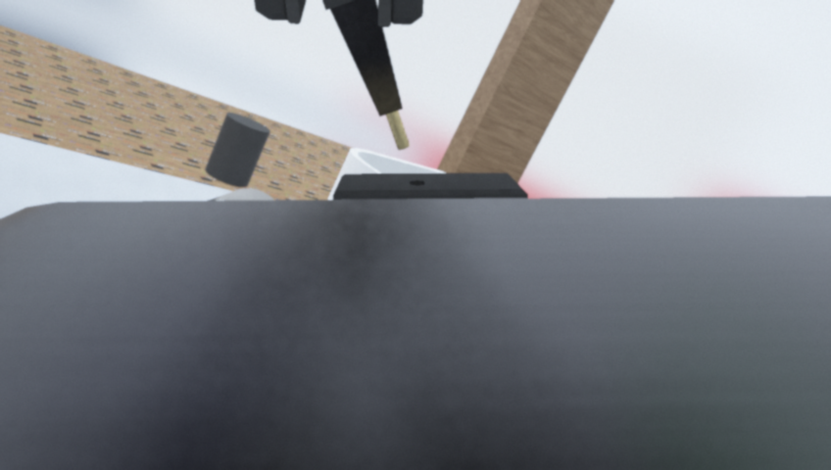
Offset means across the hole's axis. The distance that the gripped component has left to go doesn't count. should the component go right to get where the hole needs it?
yes

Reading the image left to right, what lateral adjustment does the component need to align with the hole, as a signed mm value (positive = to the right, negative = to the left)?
+2.7 mm

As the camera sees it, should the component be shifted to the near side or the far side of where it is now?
the far side

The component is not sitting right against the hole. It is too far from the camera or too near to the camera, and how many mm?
Too near to the camera, by 3.8 mm.

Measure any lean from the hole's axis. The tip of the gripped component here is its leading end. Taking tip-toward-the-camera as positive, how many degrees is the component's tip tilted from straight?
-7 degrees

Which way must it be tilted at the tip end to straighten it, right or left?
left

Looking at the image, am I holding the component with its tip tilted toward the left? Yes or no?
No

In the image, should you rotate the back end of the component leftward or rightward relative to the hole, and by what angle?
Rightward, 18°
